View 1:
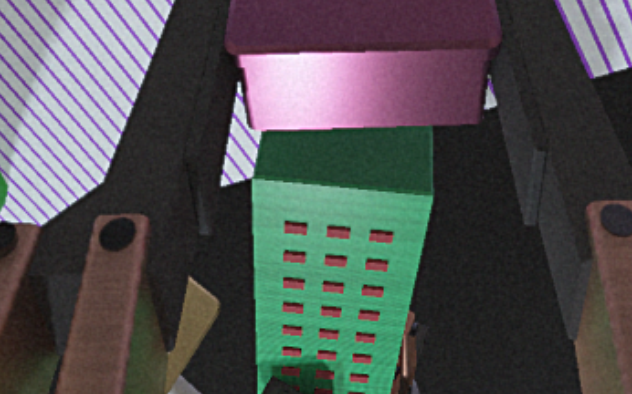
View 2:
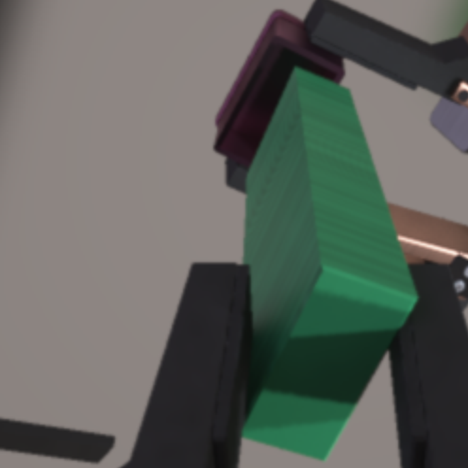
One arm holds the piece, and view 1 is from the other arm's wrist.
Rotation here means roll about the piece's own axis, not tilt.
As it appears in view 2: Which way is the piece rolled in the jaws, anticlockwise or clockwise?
Clockwise
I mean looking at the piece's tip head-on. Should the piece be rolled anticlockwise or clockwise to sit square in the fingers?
Clockwise
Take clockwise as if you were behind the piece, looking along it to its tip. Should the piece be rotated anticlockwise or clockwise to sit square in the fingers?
Anticlockwise
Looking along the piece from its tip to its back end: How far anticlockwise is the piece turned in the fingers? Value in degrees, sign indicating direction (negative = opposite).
23.8
